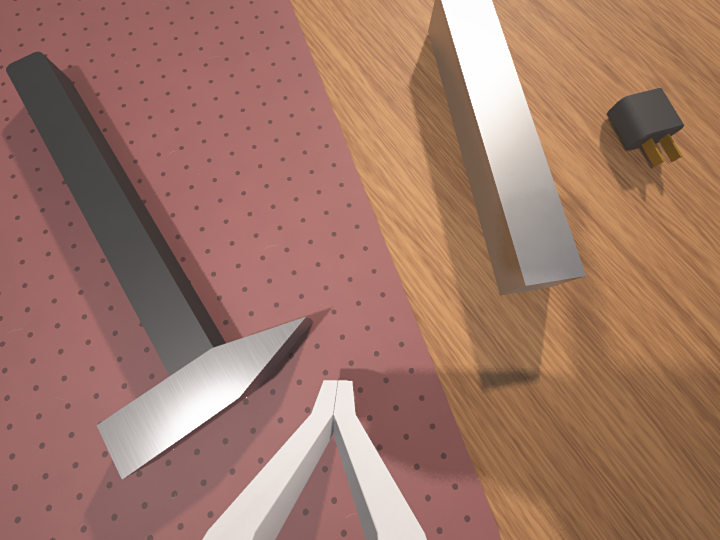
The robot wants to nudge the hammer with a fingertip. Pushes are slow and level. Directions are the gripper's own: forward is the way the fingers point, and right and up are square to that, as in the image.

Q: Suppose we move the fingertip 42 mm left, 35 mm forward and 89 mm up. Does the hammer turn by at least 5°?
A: Yes

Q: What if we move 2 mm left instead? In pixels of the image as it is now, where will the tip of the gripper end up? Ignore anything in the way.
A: (334, 389)

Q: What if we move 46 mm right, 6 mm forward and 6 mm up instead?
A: (425, 375)

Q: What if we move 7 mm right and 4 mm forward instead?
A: (351, 385)
